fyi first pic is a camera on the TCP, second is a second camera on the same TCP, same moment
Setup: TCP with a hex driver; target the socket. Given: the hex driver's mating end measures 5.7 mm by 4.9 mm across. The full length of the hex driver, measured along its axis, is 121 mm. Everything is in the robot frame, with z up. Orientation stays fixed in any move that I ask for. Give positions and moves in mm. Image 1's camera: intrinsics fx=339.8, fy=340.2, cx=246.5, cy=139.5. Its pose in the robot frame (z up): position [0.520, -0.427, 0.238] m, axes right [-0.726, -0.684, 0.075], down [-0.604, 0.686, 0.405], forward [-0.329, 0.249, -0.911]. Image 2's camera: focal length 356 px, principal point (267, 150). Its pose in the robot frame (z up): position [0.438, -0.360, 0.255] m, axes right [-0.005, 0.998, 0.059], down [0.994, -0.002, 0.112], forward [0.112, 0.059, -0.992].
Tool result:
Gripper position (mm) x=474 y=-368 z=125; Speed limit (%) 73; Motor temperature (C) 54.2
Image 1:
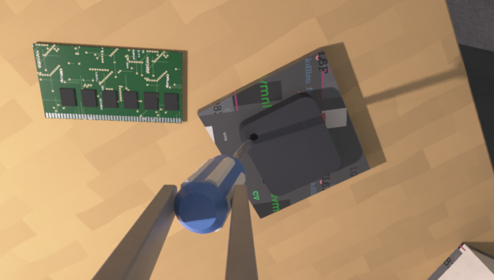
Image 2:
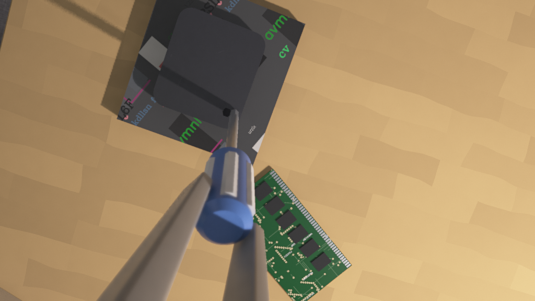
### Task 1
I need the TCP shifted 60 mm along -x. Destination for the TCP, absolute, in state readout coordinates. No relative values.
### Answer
x=414 y=-368 z=125
